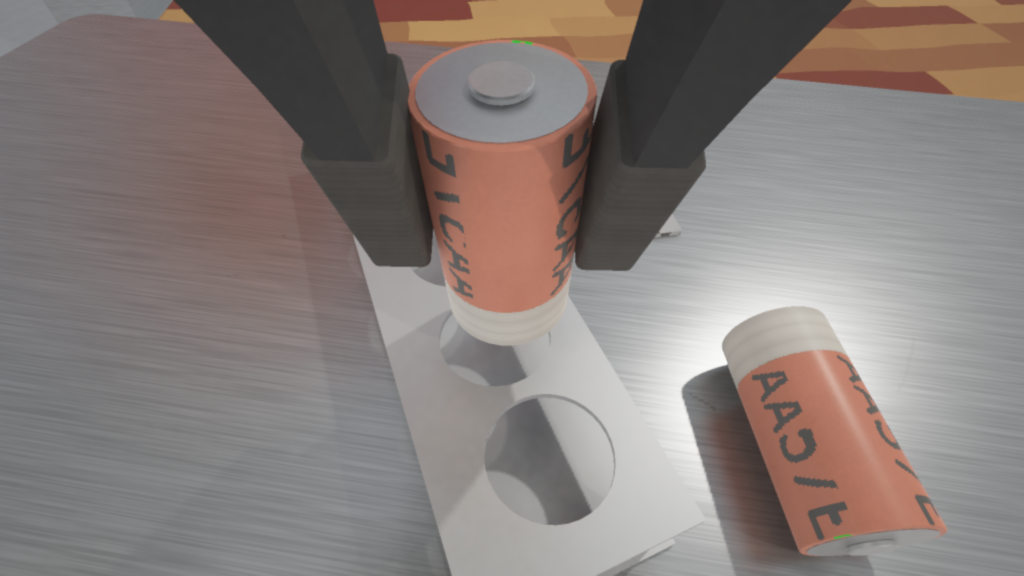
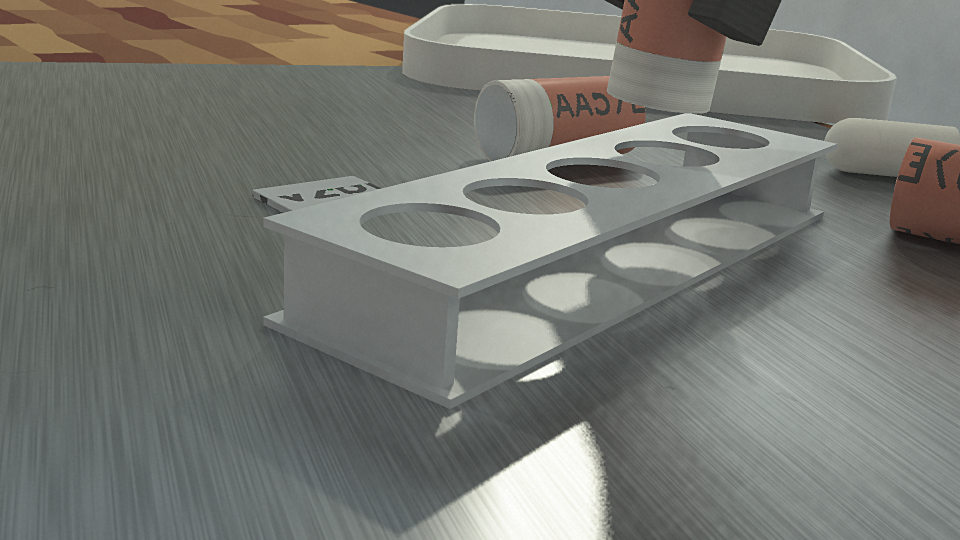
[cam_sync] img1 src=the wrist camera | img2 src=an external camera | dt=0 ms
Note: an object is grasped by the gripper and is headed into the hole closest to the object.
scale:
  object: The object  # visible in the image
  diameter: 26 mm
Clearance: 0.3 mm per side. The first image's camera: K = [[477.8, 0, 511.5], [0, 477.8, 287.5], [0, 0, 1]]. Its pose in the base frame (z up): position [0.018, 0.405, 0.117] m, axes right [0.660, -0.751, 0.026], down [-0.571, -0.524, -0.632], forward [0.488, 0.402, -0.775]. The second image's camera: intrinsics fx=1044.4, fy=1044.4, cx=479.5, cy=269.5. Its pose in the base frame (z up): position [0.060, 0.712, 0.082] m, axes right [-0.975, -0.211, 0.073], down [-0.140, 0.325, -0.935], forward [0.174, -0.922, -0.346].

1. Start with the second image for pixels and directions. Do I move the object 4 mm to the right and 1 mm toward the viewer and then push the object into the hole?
Not yet. Swing the object's top 5 degrees to the left, pivoting on its bottom. Then make that move, and push it straight in.
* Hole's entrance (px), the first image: x=495, y=336
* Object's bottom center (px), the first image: x=508, y=294
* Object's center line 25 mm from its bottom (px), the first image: x=505, y=215
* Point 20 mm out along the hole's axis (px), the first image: x=494, y=282
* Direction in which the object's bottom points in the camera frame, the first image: [0.01, 0.58, 0.82]
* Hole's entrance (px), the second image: x=666, y=152
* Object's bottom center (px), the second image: x=657, y=101
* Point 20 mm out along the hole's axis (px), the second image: x=677, y=74
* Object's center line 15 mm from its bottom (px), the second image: x=670, y=41
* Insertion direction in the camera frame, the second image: [-0.07, 0.94, 0.35]
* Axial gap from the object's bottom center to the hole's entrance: 13 mm
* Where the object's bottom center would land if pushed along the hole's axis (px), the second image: x=651, y=150
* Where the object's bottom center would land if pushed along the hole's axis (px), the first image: x=507, y=326
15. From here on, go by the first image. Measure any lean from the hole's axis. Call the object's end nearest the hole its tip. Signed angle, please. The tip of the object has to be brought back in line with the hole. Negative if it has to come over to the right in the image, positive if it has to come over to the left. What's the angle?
2°
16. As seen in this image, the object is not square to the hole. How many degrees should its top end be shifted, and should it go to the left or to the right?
2 degrees, to the right
